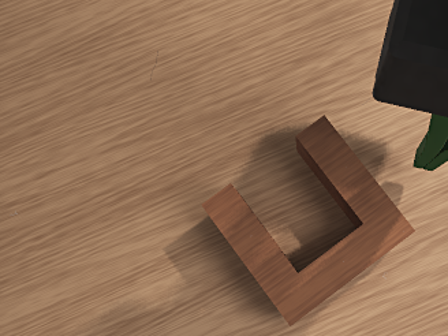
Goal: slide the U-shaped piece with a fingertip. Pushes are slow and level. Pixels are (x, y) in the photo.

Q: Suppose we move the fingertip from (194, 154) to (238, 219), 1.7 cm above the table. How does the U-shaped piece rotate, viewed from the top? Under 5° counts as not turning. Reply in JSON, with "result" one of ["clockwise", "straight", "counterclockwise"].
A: {"result": "counterclockwise"}
